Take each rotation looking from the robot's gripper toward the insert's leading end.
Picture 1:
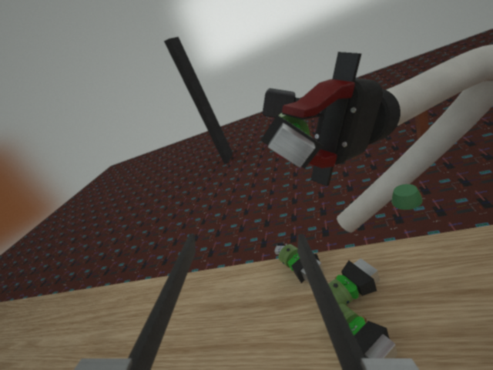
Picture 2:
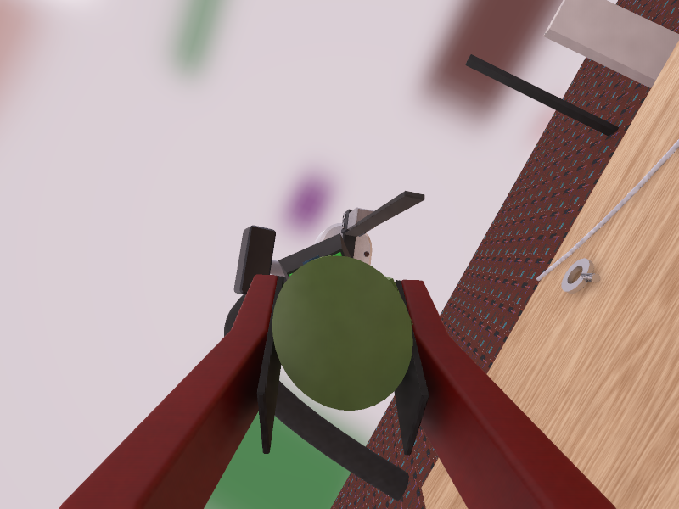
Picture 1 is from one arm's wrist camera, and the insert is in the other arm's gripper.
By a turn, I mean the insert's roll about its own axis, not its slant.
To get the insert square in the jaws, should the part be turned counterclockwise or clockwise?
clockwise
